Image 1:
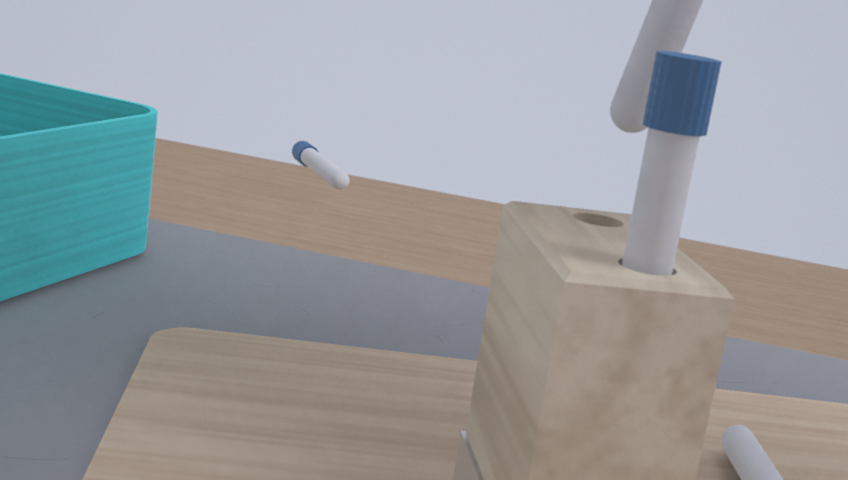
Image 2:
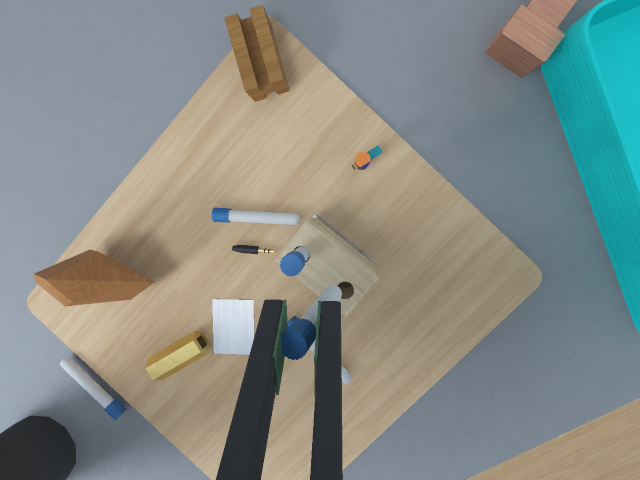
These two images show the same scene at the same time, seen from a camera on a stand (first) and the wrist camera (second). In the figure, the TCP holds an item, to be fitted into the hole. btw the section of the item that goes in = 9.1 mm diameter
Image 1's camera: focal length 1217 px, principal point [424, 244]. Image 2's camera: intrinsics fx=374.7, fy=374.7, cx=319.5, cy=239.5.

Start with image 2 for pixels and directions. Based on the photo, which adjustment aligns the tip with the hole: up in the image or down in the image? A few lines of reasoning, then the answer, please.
Tip at [335, 291], hole at [345, 290]
Gap along the axis ≈ 20.2 mm
Pushed straight in, it lands at [336, 283]
Its miss has a component of 6.9 px up in the image
Scale that way ≈ 1.64 px/mm
Offset = 6.9 / 1.64 = 4.2 mm
=> Down
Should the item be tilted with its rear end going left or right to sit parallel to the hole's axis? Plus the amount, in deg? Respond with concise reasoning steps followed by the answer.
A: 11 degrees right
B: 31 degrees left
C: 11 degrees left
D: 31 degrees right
Tip at [335, 291]
50 mm back along its center line: [307, 326]
If it were straight, that would be at [330, 319]
The difference has a component of 22.6 px left
At about 2.39 px/mm, that's 22.6 / 2.39 = 9.5 mm
Its rear end leans asin(9.5 / 50) = 11° that way, so its tip points right
=> A
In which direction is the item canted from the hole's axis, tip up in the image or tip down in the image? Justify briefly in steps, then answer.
Tip at [335, 291]
50 mm back along its center line: [307, 326]
If it were straight, that would be at [330, 319]
The difference has a component of 8.1 px down in the image
At about 2.34 px/mm, that's 8.1 / 2.34 = 3.5 mm
Its rear end leans asin(3.5 / 50) = 4° that way, so its tip points up in the image
=> Up
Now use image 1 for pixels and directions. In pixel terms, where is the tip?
[624, 130]
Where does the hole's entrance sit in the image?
[598, 219]
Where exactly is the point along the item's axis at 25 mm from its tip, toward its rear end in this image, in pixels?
[673, 11]
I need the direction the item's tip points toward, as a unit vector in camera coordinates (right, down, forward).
[-0.32, 0.89, 0.32]
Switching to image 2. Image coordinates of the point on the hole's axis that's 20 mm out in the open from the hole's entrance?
[344, 298]
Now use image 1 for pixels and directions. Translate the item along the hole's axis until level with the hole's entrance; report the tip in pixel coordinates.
[606, 228]
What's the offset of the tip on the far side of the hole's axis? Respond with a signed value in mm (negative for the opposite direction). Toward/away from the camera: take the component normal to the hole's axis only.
-6.3
